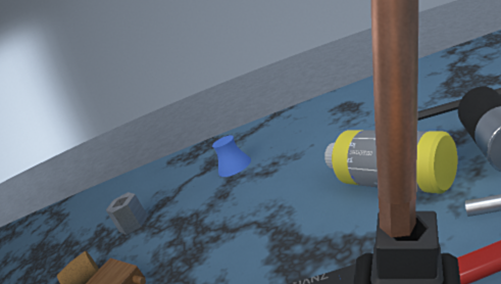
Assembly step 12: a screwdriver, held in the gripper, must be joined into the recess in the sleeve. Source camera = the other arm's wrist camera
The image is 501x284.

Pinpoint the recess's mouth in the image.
(407, 227)
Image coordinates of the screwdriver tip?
(397, 227)
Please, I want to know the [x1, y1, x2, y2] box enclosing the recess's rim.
[388, 216, 426, 239]
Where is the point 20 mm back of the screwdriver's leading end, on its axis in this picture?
(396, 151)
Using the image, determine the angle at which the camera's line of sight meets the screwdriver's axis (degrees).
46.9
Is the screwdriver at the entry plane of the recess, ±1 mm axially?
Yes
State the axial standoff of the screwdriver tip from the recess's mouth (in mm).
0.1
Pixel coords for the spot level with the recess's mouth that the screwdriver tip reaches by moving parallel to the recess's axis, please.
(397, 227)
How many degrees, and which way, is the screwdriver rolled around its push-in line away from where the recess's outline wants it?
10.2° counterclockwise.
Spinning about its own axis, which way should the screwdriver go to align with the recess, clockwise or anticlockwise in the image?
It should go clockwise.
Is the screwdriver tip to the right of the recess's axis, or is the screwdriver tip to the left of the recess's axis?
Left
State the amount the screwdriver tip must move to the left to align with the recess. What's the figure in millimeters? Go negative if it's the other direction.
-2.0
